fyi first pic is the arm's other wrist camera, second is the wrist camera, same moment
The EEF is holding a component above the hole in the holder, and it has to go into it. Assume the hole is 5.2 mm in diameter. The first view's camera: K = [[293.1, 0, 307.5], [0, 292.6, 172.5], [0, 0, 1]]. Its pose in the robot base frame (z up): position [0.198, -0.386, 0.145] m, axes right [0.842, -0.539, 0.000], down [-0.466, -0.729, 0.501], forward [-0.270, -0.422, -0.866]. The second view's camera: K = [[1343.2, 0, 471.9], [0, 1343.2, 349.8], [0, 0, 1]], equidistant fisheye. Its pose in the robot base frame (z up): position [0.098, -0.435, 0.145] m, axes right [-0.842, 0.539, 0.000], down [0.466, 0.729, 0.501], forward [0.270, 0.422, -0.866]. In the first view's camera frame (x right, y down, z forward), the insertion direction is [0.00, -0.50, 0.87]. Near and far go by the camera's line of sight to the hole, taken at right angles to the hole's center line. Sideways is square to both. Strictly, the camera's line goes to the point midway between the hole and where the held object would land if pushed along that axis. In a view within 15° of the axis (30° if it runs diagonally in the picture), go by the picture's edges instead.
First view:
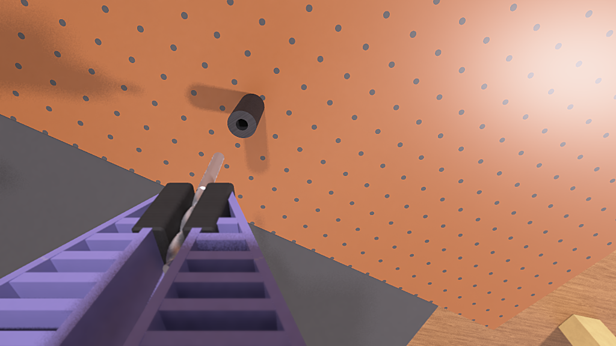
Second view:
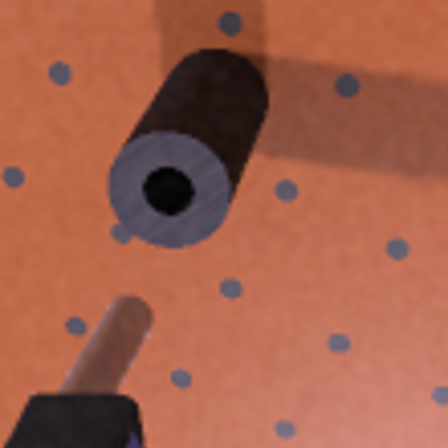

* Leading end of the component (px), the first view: [218, 156]
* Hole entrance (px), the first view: [241, 124]
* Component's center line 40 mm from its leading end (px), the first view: [184, 235]
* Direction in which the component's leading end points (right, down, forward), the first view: [-0.06, -0.50, 0.86]
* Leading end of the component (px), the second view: [131, 313]
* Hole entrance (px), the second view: [168, 191]
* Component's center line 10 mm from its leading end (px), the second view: [94, 379]
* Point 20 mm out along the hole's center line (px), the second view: [121, 285]
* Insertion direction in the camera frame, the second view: [0.00, -0.50, 0.87]
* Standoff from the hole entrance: 2.7 cm
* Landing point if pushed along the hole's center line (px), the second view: [195, 178]
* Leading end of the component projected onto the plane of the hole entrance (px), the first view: [235, 127]

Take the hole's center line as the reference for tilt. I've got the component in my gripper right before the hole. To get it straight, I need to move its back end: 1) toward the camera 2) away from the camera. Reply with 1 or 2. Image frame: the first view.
2

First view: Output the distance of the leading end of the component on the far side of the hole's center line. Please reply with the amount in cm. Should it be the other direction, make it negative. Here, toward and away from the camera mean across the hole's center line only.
0.3

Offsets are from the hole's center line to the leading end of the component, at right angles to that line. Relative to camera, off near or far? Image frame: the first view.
Far

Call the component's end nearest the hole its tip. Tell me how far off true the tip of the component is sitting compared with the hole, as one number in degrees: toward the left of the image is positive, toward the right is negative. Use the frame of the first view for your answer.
3°

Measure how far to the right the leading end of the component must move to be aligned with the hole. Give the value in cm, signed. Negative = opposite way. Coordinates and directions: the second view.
-0.2

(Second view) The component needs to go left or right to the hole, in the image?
Left

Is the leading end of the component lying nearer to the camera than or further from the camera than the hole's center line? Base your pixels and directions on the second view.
Nearer

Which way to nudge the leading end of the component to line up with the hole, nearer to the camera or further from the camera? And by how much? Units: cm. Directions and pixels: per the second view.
Further, 0.3 cm
